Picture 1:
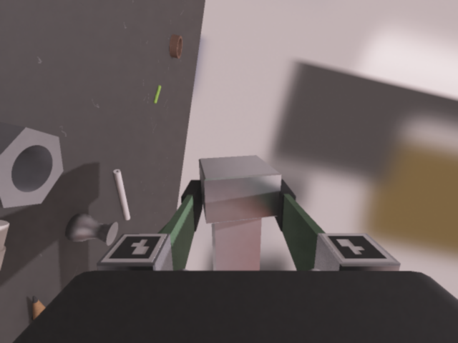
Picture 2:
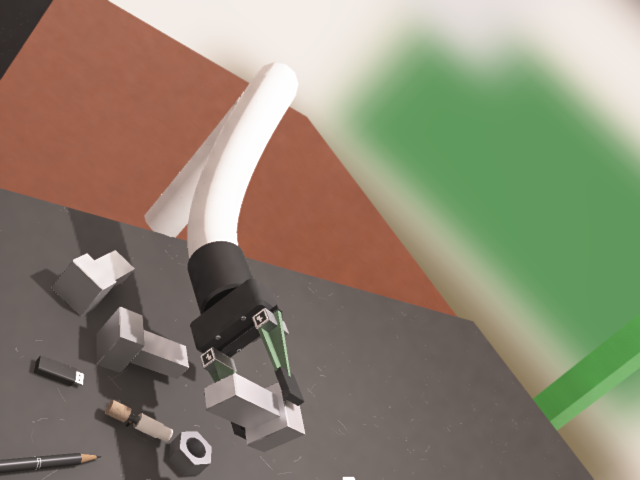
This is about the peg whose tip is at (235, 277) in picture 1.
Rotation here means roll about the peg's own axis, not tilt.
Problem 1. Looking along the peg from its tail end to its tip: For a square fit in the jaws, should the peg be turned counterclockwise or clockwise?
Clockwise
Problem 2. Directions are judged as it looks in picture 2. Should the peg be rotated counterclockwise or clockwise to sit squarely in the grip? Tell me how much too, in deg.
11.6° counterclockwise
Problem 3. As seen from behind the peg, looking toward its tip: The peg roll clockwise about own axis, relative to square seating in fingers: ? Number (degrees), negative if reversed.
-11.6
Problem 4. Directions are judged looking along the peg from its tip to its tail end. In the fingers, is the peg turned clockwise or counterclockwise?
Clockwise
